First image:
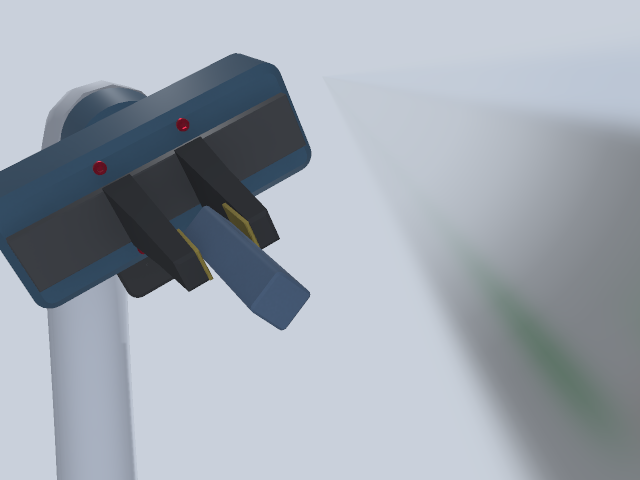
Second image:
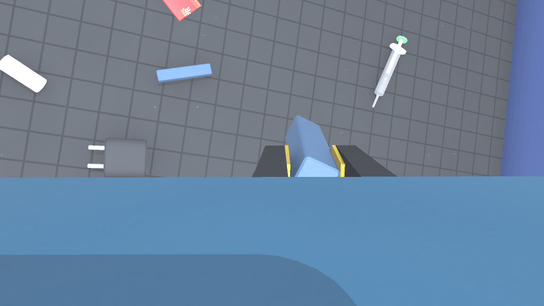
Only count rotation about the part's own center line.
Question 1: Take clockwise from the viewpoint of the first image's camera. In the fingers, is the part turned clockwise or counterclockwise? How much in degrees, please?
26 degrees counterclockwise

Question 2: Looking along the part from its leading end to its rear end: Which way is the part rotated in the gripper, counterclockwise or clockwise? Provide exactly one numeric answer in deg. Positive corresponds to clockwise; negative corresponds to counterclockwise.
-26

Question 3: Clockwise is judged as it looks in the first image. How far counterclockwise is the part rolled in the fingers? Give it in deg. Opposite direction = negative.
26
